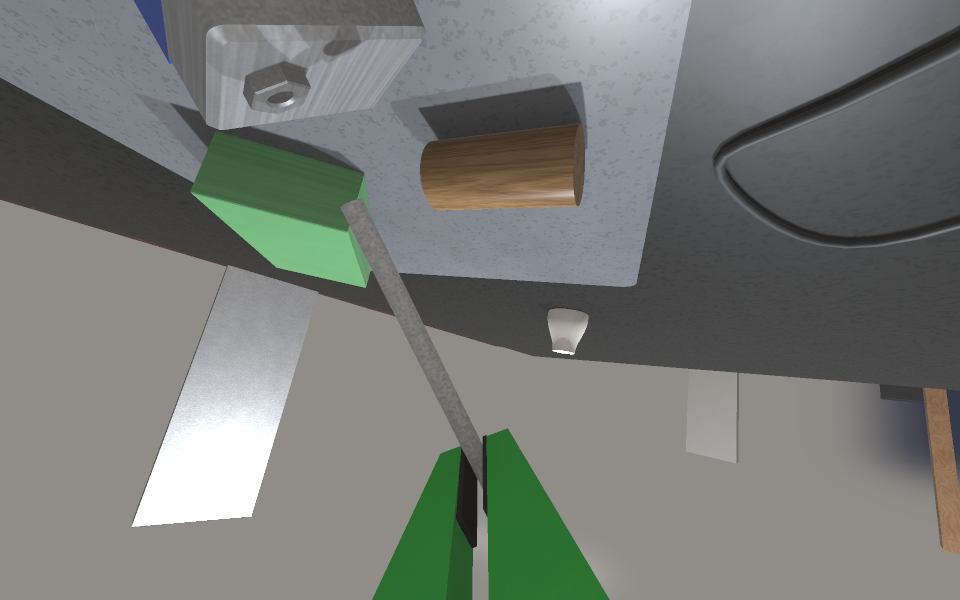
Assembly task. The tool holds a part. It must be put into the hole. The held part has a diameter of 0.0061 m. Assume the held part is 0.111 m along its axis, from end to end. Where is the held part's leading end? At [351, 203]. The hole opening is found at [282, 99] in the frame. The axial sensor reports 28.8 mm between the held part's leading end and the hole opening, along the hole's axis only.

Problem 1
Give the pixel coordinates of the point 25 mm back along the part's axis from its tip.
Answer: [394, 289]

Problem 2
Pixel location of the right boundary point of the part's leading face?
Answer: [362, 198]

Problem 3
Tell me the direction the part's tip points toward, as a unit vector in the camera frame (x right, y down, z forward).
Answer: [-0.39, -0.89, -0.22]

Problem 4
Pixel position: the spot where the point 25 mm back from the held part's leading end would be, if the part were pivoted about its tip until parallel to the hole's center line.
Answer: [394, 289]

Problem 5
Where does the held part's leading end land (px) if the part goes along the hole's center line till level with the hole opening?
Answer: [295, 90]

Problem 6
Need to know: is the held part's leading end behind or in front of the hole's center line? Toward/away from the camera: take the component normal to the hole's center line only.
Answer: in front

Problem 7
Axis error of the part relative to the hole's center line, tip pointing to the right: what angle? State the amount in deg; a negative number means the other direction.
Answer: 0

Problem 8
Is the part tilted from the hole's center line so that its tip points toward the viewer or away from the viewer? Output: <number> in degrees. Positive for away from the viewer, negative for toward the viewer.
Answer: 0

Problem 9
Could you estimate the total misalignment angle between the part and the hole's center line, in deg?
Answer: 0
